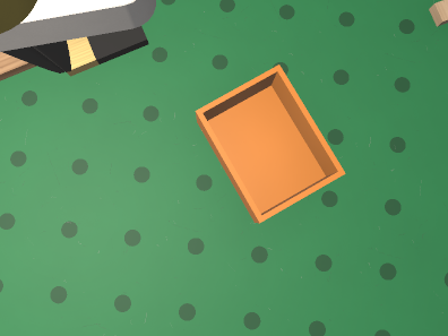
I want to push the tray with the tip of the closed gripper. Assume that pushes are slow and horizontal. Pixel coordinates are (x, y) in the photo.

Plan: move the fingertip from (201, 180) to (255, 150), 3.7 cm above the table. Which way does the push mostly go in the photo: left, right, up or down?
right

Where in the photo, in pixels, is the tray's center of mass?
(266, 147)

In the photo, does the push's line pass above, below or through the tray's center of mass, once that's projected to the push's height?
Through it

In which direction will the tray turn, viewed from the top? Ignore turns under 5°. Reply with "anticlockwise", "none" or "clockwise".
none
